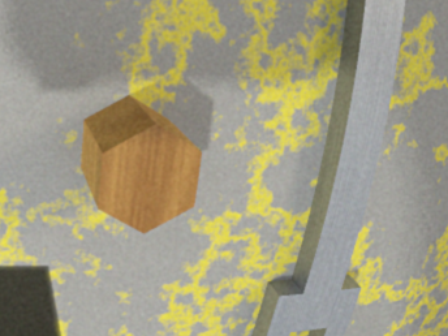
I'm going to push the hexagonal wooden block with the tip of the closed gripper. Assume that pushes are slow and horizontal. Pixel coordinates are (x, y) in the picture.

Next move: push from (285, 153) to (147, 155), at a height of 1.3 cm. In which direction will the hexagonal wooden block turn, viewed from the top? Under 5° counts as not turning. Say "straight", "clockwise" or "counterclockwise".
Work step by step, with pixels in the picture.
In the picture, it goes mostly left.
The center of mass is at (136, 160). Projected to the push's height, it's at (132, 154).
The push's line passes through the center of mass.
Pushing left, through the center of mass, slides it with almost no turn.
Answer: straight
